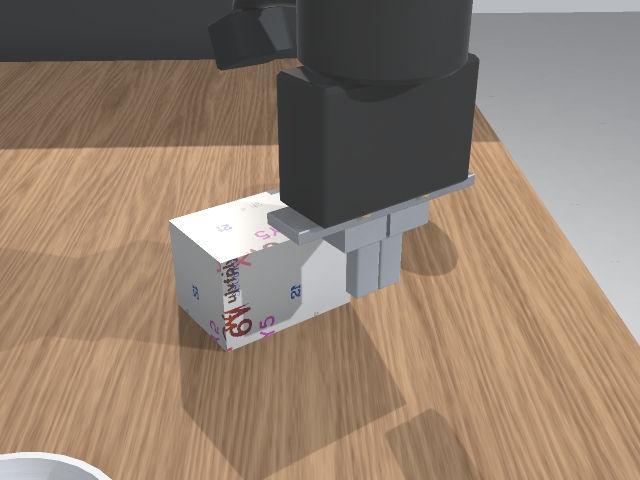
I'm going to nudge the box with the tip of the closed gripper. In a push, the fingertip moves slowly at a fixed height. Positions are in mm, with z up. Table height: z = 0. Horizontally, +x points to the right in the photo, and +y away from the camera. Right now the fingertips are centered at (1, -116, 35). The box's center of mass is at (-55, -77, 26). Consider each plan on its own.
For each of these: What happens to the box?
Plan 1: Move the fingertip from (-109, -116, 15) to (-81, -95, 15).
It slides along with almost no turn.
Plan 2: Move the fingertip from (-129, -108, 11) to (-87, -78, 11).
It slides, and turns clockwise by about 15° (seen from above).
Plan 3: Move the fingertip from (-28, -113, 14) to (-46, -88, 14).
It slides along with almost no turn.
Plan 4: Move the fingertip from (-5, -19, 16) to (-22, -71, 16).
It slides, and turns clockwise by about 10° (seen from above).
